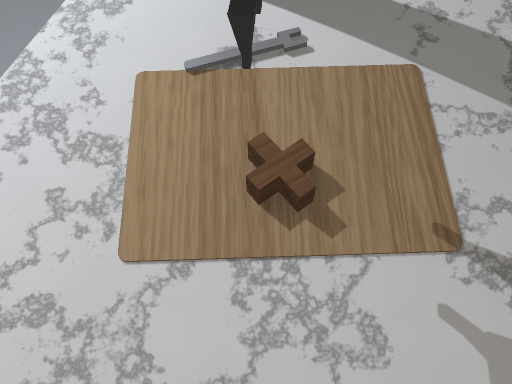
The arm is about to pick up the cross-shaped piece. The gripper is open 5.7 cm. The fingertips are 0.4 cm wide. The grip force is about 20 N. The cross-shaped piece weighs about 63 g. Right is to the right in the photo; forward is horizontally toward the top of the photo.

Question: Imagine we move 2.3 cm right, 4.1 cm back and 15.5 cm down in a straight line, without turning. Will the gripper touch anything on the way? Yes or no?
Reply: Yes
